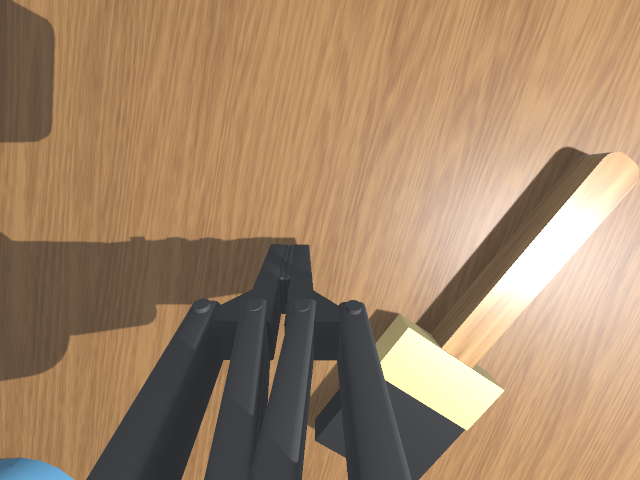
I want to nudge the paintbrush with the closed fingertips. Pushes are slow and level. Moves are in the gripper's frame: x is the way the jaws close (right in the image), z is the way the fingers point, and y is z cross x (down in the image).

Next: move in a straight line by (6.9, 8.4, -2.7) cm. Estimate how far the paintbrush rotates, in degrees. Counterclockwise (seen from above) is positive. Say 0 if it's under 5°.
33
